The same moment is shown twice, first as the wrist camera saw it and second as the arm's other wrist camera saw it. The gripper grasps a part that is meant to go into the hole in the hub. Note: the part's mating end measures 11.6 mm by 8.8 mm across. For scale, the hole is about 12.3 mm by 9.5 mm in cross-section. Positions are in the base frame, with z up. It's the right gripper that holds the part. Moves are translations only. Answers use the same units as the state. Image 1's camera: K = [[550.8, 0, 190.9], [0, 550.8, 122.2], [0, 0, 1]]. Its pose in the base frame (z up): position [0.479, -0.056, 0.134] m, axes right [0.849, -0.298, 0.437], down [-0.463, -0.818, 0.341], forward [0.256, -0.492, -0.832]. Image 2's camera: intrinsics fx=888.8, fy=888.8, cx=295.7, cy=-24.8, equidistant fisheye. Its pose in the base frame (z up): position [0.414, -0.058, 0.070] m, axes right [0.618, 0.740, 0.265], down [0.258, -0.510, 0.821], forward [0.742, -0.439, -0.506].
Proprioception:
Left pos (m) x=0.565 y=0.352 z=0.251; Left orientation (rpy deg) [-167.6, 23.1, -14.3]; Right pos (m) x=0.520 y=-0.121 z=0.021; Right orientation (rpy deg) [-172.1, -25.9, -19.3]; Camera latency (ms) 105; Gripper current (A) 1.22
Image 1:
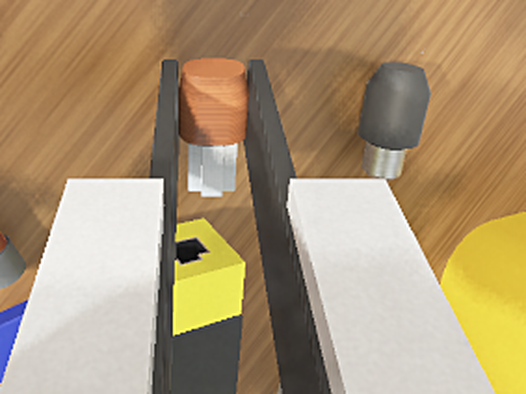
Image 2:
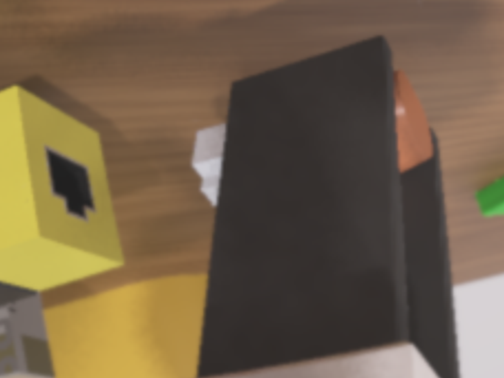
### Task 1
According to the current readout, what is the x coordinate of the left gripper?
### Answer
0.565
